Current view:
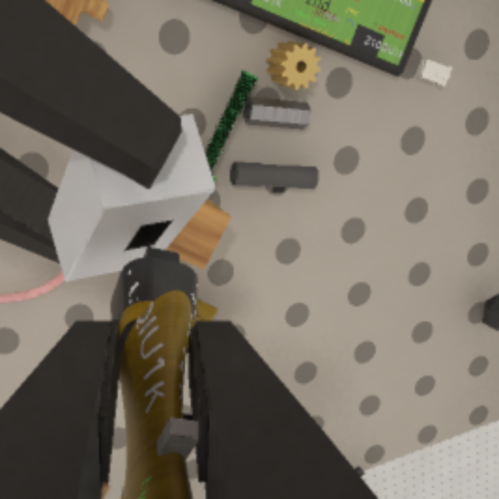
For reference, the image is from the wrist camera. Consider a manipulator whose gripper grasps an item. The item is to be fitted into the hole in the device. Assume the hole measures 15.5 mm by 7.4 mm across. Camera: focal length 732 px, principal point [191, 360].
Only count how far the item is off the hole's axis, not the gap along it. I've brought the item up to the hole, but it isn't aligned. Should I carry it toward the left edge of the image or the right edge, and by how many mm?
The right edge, 1 mm

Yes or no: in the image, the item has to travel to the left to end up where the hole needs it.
No

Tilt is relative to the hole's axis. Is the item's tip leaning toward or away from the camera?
It's leaning away from the camera.

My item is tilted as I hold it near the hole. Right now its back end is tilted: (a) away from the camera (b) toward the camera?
b

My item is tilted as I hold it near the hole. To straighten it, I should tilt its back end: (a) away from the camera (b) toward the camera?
a

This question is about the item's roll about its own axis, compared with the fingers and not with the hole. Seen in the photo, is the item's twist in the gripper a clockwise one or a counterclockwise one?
It's a clockwise twist.

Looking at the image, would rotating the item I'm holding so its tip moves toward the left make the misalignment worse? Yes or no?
No
